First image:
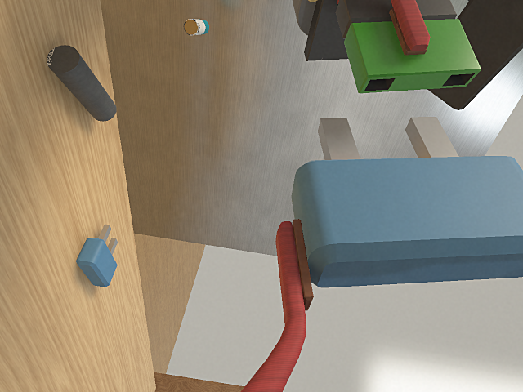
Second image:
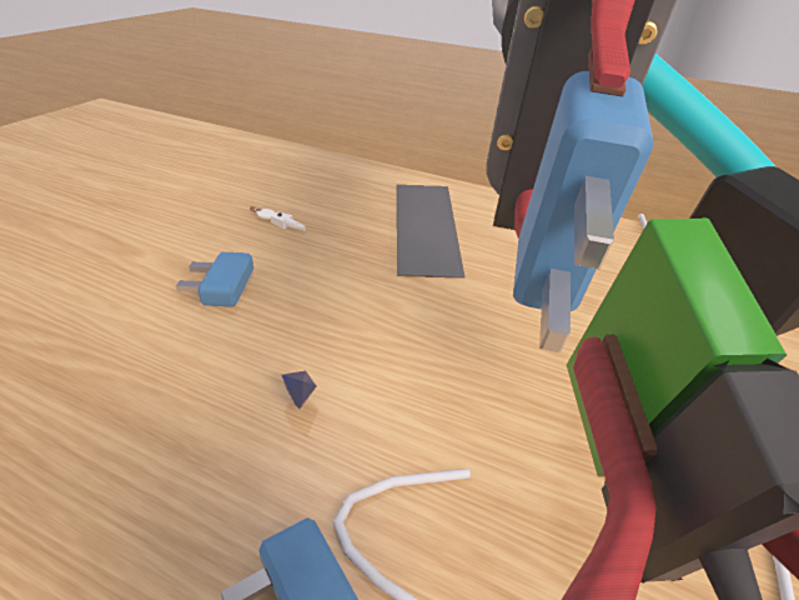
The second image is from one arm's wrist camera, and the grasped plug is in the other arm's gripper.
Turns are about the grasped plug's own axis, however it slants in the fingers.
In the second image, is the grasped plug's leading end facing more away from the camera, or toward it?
Toward
